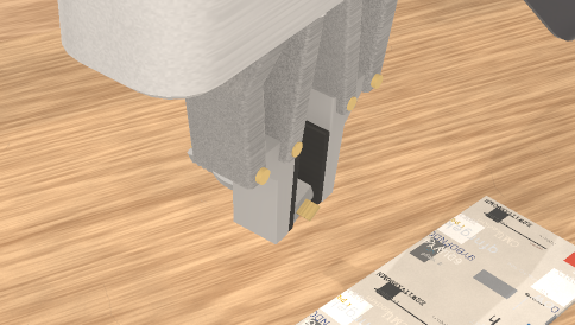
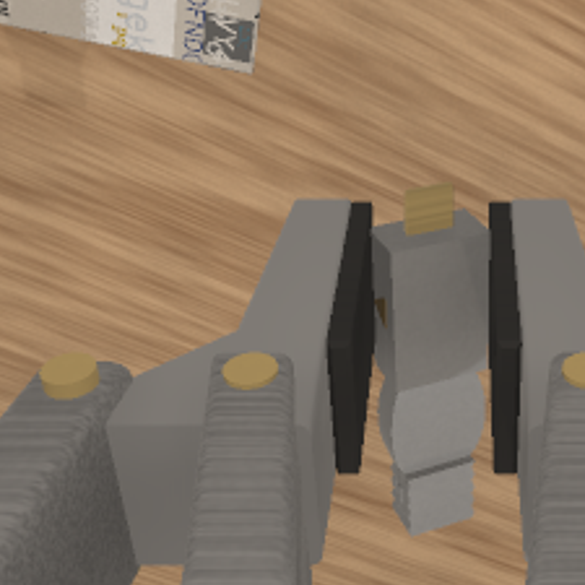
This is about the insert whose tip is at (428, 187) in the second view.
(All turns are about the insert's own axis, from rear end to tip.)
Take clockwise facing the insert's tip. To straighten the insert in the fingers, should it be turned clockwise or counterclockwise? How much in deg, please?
Clockwise, 25 degrees
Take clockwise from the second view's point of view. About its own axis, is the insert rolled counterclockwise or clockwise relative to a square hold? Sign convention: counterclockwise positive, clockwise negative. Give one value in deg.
25
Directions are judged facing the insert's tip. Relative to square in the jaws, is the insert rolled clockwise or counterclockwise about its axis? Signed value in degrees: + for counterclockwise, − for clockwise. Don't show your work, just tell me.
25
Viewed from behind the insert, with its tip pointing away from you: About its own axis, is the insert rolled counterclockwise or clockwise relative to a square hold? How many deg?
Clockwise, 25 degrees
